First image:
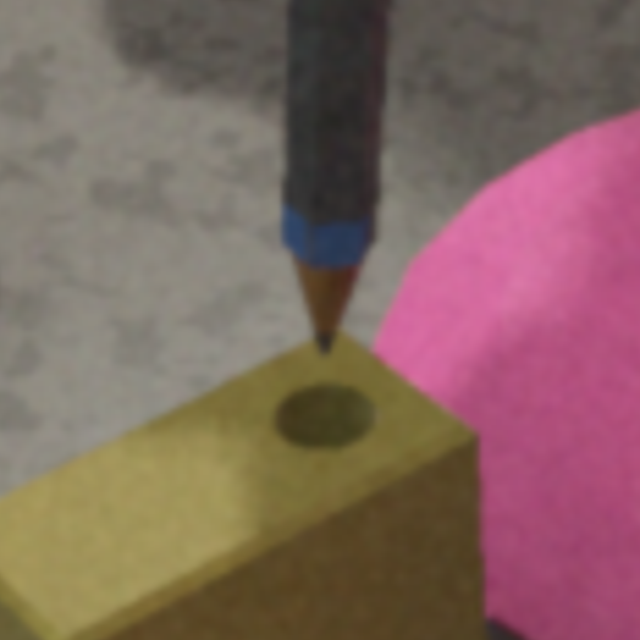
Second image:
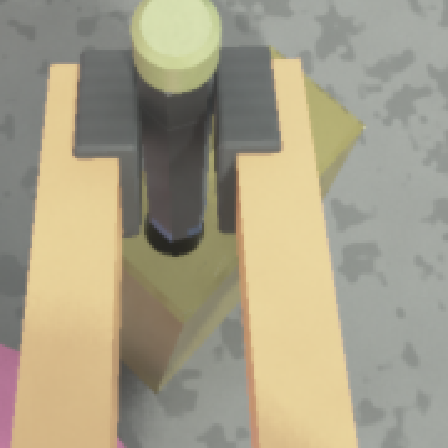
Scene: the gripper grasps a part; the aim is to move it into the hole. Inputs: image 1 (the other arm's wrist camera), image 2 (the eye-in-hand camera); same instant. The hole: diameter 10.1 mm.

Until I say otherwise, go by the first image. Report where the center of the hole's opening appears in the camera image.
[324, 416]
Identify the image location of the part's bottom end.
[324, 353]
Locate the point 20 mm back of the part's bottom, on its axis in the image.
[332, 174]
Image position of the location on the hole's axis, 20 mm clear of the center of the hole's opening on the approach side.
[311, 247]
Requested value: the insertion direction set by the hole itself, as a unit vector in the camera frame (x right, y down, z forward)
[0.04, 0.72, 0.70]
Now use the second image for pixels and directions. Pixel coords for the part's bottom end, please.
[178, 232]
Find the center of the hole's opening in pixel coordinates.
[174, 226]
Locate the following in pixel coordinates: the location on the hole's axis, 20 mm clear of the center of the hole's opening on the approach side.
[185, 187]
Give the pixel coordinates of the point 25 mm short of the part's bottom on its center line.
[177, 191]
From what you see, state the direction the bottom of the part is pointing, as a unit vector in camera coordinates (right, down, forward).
[-0.02, 0.44, 0.90]
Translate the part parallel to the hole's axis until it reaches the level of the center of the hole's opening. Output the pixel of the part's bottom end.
[175, 242]
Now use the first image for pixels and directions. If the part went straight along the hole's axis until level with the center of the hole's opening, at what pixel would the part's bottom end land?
[327, 399]
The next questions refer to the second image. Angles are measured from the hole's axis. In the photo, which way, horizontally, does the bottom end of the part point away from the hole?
Right
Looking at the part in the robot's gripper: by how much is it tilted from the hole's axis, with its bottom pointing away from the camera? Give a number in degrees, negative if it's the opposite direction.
5
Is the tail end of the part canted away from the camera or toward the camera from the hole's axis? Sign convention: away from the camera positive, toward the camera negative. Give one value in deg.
-5
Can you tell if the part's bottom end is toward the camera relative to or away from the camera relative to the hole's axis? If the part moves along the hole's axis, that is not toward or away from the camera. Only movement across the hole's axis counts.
toward
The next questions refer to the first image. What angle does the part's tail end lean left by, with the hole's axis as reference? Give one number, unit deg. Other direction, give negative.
-6
